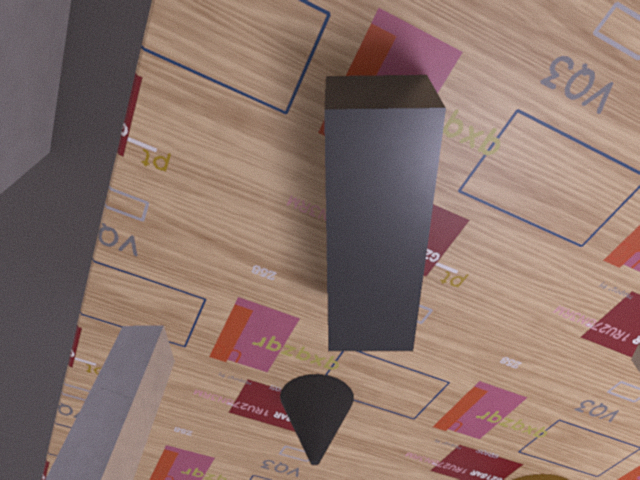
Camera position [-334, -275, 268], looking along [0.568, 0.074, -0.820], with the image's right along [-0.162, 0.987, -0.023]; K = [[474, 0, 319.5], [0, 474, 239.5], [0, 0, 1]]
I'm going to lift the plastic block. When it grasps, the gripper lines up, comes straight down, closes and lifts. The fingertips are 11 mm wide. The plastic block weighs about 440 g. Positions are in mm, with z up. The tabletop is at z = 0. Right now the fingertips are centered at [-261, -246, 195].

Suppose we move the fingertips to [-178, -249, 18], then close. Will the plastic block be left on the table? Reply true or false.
true

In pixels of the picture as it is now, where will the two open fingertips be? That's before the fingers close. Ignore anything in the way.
[247, 219] and [411, 217]

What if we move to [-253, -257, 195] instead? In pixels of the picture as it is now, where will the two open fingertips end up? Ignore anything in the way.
[124, 357] and [573, 355]

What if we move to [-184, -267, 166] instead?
[141, 417] and [423, 418]
